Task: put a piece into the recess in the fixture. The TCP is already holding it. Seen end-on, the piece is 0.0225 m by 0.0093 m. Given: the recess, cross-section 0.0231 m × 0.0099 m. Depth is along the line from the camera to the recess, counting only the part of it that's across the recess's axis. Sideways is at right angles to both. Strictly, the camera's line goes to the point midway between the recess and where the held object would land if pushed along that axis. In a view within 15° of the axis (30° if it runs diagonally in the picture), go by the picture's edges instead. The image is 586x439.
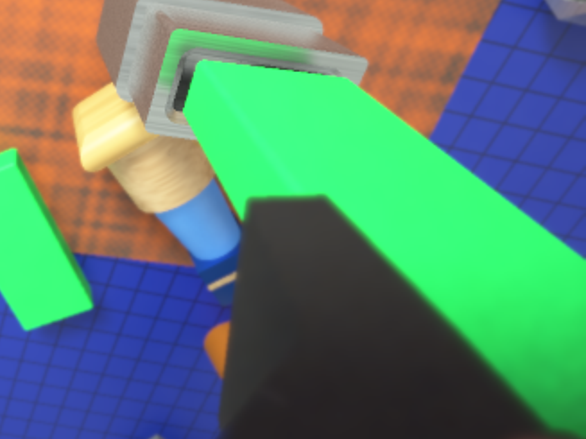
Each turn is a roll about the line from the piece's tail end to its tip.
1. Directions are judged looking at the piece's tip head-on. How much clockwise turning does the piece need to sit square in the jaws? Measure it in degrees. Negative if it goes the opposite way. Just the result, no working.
10
